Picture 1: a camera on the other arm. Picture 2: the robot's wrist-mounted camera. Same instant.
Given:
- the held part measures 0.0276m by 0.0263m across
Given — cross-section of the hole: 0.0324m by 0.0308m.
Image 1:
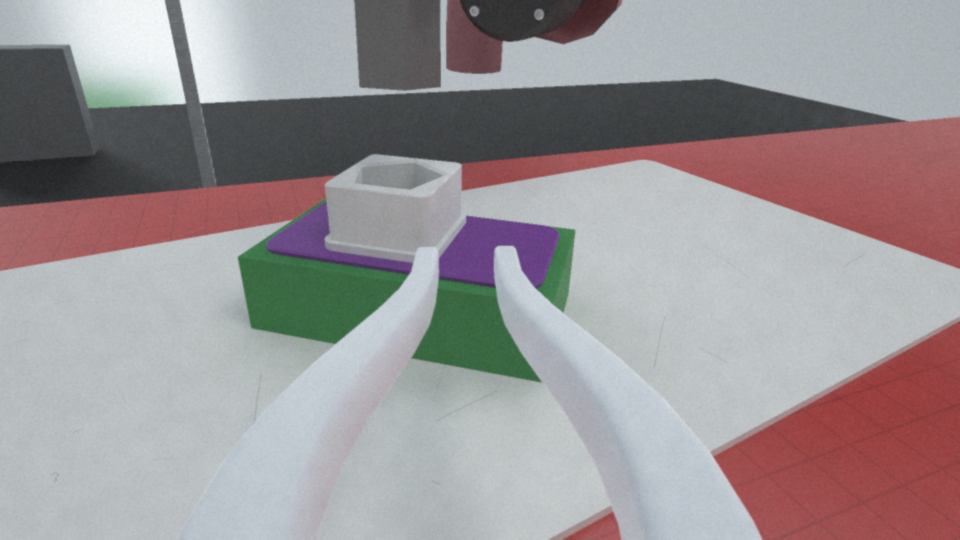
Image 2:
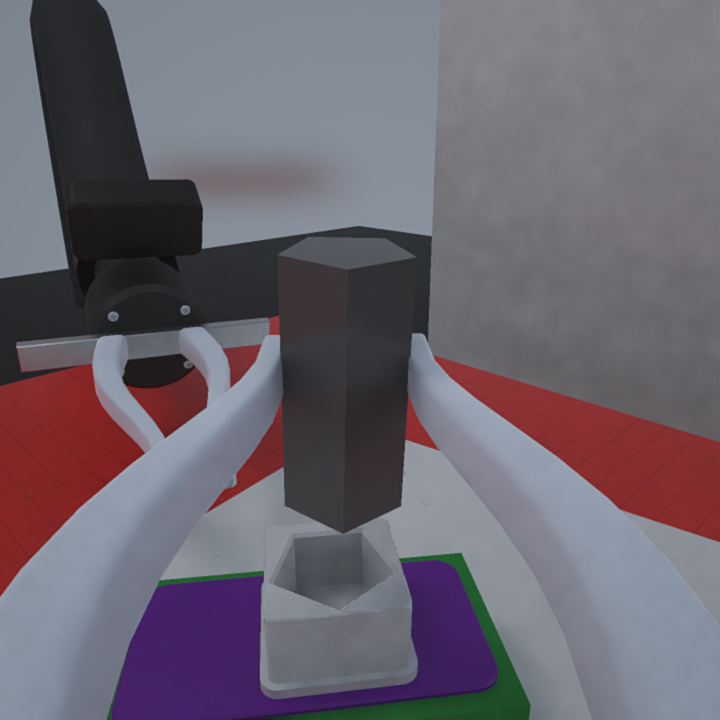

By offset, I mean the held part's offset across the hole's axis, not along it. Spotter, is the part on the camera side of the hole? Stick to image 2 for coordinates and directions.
Yes

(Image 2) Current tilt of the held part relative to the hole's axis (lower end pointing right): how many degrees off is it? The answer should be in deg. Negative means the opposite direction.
-1

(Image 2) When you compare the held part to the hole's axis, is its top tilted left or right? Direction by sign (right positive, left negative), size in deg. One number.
1

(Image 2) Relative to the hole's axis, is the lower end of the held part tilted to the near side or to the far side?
far side

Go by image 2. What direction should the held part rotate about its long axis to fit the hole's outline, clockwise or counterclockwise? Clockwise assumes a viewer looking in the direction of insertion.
counterclockwise

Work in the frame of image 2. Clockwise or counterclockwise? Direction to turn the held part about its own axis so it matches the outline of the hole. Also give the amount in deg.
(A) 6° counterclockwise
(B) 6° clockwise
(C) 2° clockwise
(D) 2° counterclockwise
A

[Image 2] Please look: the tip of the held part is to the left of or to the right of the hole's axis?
right

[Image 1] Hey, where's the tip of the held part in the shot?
[399, 86]

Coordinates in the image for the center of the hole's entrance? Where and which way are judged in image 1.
[396, 173]

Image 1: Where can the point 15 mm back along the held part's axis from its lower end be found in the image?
[397, 39]

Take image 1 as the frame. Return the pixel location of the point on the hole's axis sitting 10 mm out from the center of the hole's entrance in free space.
[395, 145]

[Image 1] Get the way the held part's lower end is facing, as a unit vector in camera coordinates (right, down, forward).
[-0.02, 0.92, 0.40]

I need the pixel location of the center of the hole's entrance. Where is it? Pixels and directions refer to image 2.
[332, 562]

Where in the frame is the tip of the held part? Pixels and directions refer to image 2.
[343, 494]

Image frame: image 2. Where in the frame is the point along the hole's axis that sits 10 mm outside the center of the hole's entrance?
[331, 532]

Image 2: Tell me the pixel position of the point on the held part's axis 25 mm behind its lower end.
[344, 403]

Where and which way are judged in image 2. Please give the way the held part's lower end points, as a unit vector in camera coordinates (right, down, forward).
[-0.02, 0.91, 0.40]

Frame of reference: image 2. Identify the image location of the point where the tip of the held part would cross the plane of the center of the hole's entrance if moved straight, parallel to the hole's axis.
[344, 587]

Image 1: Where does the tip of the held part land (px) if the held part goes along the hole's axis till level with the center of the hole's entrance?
[402, 164]

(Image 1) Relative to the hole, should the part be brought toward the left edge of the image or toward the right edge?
It should be brought toward the left edge.
